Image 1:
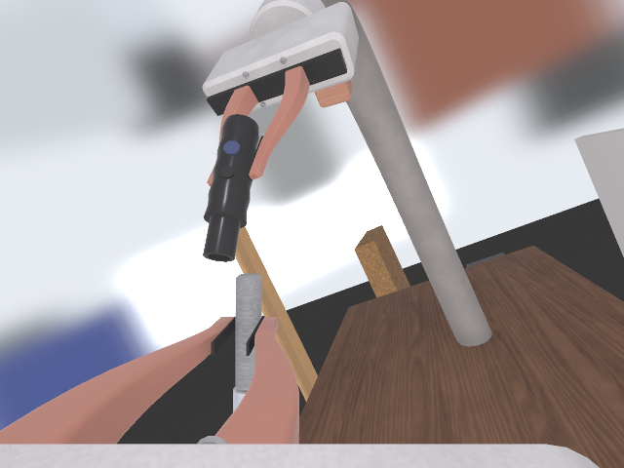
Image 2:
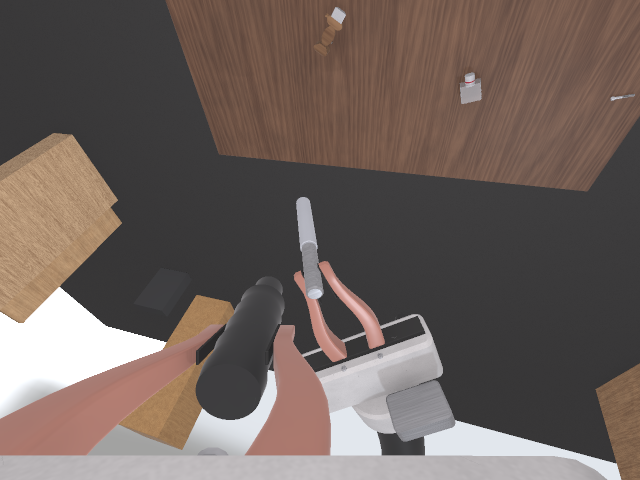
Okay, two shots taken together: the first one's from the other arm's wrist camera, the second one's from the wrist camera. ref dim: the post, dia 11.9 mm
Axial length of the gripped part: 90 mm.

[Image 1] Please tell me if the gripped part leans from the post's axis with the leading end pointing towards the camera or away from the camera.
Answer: towards
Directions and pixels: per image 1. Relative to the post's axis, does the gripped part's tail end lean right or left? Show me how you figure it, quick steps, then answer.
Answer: Leading end at (218, 257)
50 mm back along its center line: (232, 178)
If it were straight, that would be at (219, 166)
The difference has a component of 12.9 px right
At about 1.8 px/mm, that's 12.9 / 1.8 = 7.2 mm
Its tail end leans asin(7.2 / 50) = 8° that way, so its leading end points left
Final answer: right
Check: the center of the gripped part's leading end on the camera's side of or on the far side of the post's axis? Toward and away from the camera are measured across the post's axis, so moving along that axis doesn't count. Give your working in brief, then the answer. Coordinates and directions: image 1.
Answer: Image 1: leading end at (218, 257), post at (248, 274)
Image 2: leading end at (268, 289), post at (314, 294)
Let g be the gap along the axis, d the offset away from image 1's camera, and s the offset to the right in image 1
s ≈ -14.6 mm
In image 1 it looks 9.5 mm out along the axis: 0.99 g + 0.12 d + 0.01 s = 9.5
In image 2 it looks -6.7 mm out along the axis: 0.7 g - 0.6 d - 0.39 s = -6.7
Solving: g = 6.3 mm, d = 28.1 mm
Final answer: far side
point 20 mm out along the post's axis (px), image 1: (249, 231)
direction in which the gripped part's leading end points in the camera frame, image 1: [-0.05, 0.92, -0.38]
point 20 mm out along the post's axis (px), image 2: (317, 317)
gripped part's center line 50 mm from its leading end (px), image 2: (252, 331)
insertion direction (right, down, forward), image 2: [-0.11, -0.56, 0.82]
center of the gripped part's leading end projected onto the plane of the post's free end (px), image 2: (269, 282)
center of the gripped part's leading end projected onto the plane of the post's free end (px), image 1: (218, 269)
